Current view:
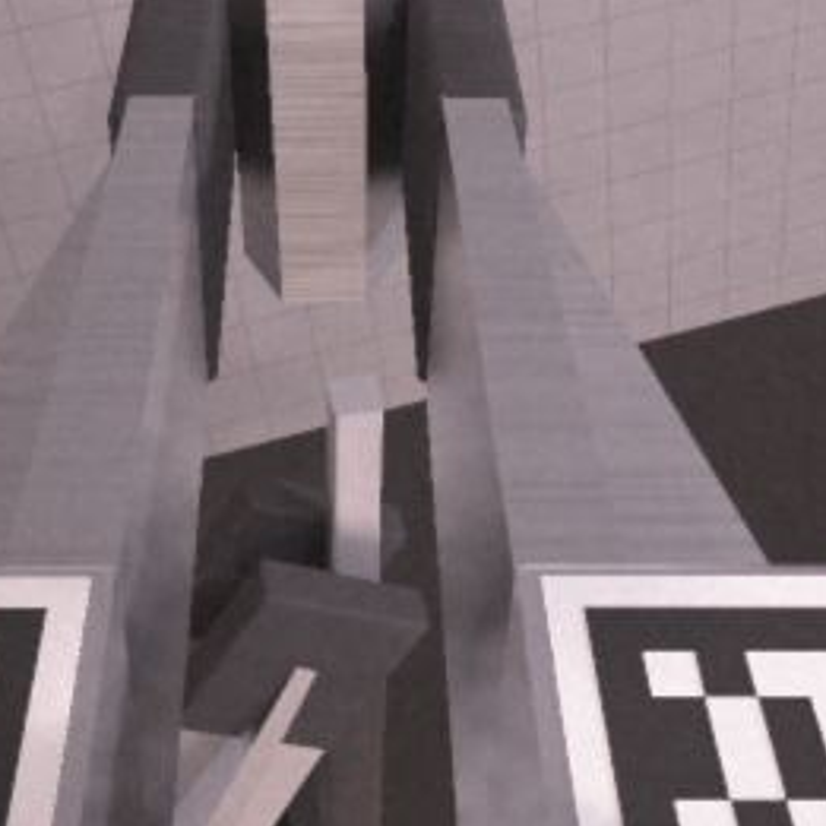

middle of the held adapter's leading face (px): (324,254)
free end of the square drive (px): (354,395)
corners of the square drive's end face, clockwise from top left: (326,380), (373,374), (383,410), (334,416)
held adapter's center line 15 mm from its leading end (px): (320,133)
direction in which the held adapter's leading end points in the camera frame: [0.01, 0.80, 0.60]
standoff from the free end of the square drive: 45 mm
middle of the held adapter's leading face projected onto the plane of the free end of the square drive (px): (325,549)
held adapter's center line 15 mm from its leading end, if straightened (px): (323,129)
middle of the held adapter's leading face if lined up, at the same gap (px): (358,112)

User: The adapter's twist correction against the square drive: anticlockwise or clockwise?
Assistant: The twist correction is anticlockwise.

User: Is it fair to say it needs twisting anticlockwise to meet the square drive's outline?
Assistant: Yes

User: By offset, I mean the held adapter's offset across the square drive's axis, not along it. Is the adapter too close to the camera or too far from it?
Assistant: Too close

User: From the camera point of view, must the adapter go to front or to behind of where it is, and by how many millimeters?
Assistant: To behind, 24 mm
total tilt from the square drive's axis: 2 deg
